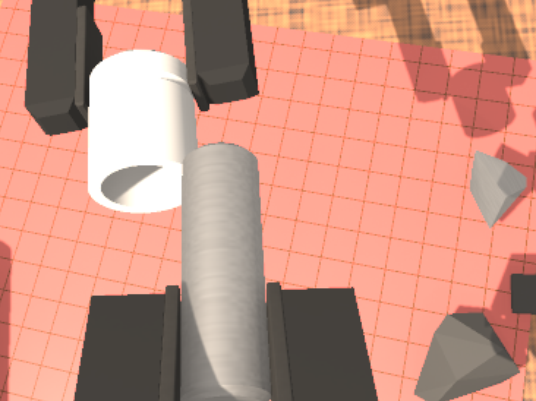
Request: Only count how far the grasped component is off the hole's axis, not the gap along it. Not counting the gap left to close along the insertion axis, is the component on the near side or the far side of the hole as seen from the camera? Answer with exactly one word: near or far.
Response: near

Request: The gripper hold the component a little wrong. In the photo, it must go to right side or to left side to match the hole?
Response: Left side

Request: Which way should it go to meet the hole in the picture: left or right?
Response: Left

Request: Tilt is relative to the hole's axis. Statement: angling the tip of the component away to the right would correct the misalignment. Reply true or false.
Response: false

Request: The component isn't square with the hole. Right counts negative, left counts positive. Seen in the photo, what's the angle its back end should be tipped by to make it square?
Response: -3°
